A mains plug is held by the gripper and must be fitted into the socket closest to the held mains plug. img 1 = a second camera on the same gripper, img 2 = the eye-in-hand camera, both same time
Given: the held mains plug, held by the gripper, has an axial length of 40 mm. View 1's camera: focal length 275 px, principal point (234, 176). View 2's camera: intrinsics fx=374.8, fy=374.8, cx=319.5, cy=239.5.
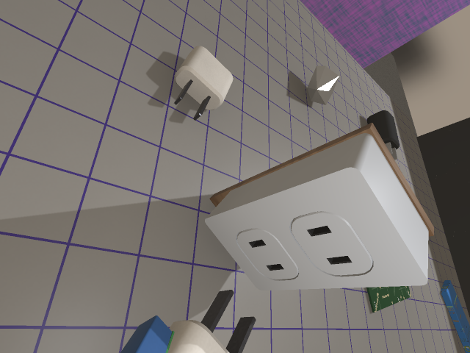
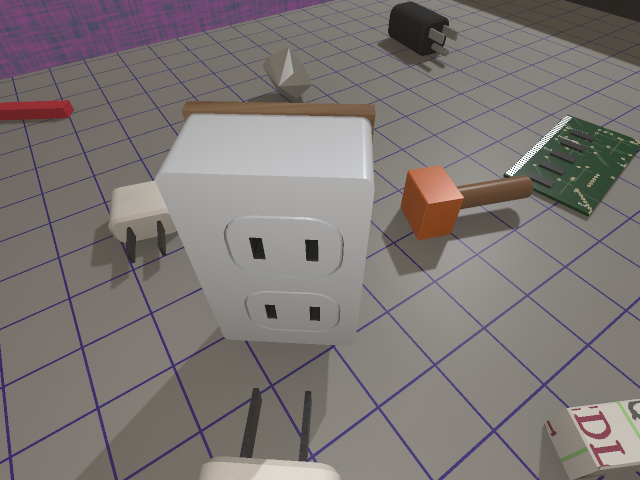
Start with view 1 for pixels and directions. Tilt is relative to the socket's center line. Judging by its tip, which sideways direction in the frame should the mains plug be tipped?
Right
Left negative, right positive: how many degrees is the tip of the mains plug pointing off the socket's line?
-3°
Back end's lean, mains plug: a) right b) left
a
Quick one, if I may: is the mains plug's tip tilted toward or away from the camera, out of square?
Away
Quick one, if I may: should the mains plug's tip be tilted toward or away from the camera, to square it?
Toward
